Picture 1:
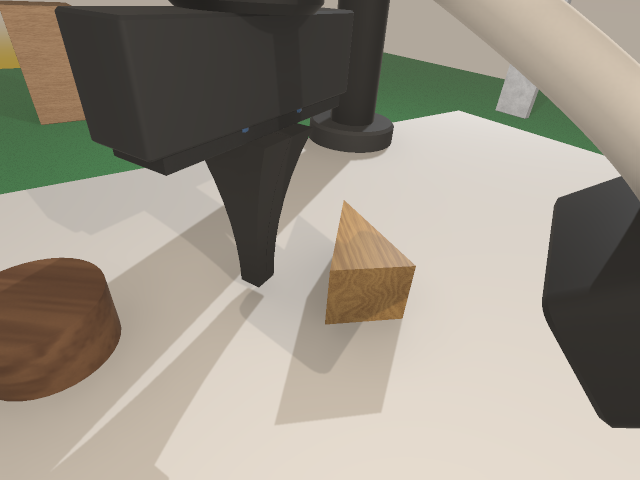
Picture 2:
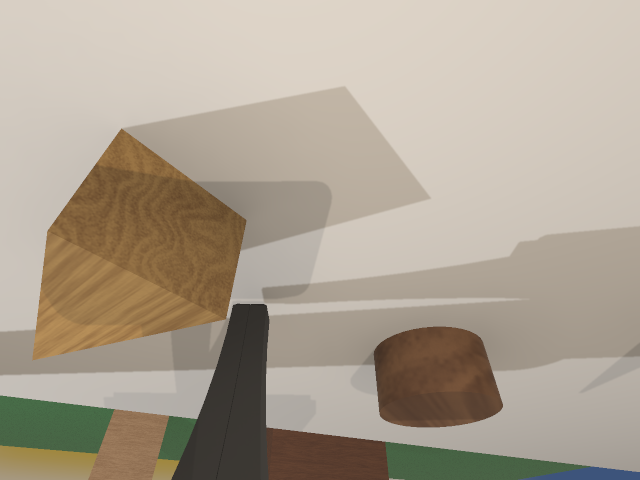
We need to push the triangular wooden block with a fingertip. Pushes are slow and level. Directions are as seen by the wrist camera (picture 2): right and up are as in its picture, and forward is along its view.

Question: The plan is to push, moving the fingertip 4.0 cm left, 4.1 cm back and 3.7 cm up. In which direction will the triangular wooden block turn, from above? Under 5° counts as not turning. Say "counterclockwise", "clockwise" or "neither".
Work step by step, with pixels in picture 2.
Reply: The push goes from (252, 310) to (72, 203).
In picture 2, it goes mostly left.
The center of mass is at (127, 259). Projected to the push's height, it's at (142, 228).
The push's line passes below the center of mass.
Pushing left, below the center of mass, turns it clockwise.
Answer: clockwise

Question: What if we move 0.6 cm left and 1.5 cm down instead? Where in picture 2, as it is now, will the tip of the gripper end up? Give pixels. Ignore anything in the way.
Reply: (237, 350)
